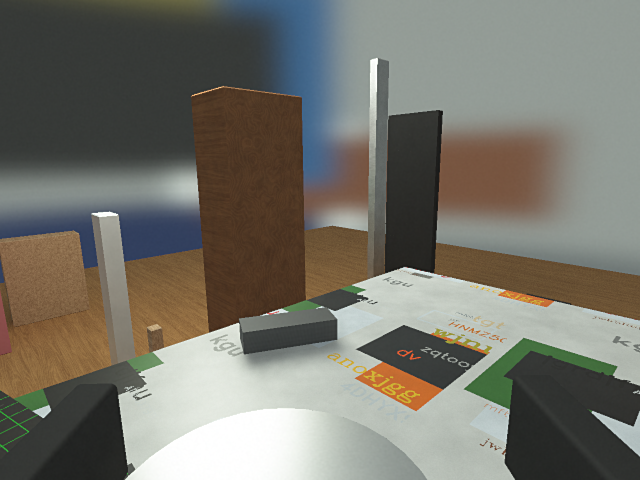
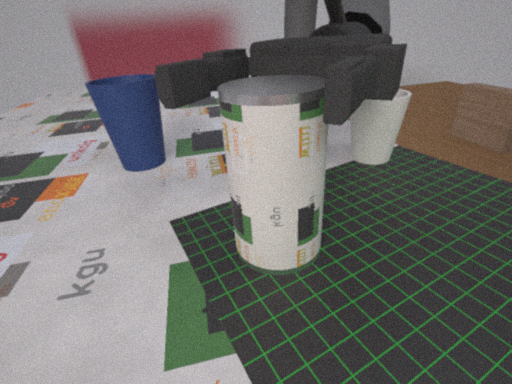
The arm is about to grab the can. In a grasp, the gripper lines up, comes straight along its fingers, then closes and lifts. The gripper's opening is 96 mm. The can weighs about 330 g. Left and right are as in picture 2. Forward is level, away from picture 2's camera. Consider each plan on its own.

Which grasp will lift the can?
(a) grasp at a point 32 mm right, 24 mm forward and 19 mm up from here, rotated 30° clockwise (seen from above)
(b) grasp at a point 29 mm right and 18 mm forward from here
(b)
